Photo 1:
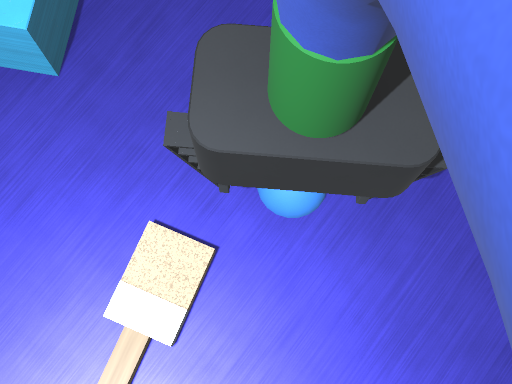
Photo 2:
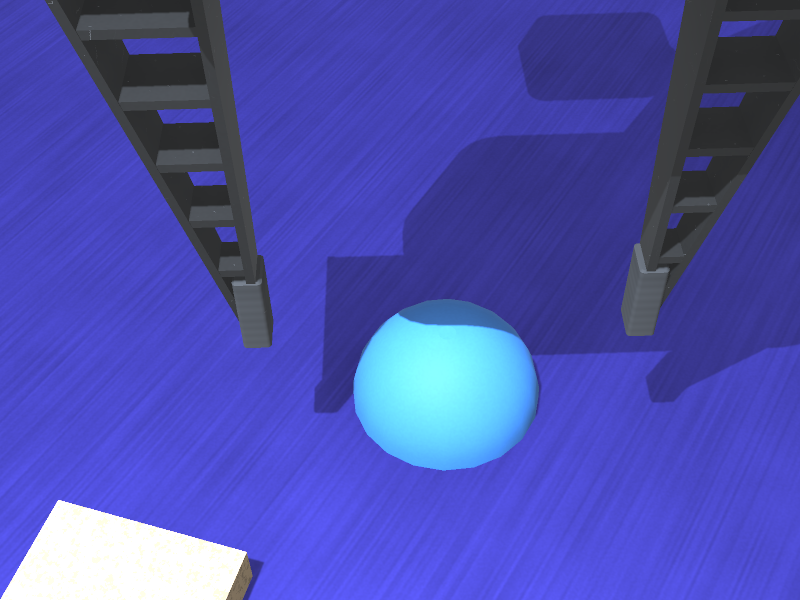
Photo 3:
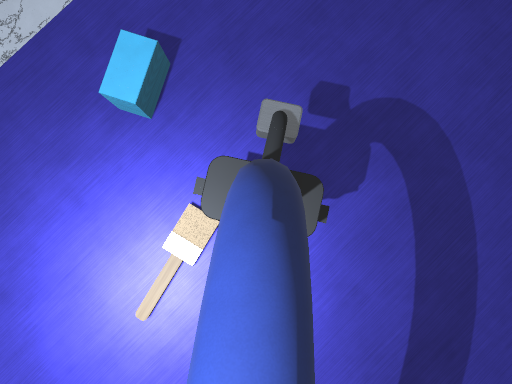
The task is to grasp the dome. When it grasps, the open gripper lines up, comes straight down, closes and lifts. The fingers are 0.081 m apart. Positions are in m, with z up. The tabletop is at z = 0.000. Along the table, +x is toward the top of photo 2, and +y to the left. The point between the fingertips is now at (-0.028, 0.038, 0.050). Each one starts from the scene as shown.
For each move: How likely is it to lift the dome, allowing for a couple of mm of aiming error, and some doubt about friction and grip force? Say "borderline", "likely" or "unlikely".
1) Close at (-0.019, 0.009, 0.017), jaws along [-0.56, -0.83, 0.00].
unlikely
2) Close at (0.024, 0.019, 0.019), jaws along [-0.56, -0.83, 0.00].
unlikely
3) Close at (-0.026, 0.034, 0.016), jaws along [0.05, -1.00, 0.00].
unlikely
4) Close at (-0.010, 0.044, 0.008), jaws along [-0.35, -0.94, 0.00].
likely
